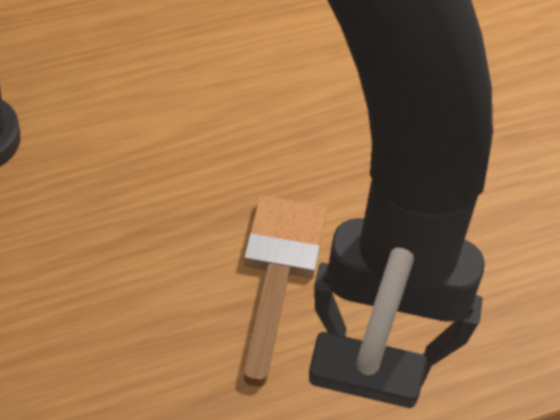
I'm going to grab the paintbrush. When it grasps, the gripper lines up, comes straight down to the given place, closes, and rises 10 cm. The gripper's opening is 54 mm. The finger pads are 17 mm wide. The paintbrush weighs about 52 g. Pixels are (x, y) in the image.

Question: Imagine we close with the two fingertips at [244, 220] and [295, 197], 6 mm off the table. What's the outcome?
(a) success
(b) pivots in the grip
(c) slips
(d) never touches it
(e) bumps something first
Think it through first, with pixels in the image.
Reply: Way in: clear.
The fingers overlap it by 6 mm from their tips.
They meet a corner or a slope.
That's too steep for friction to hold.
Answer: c
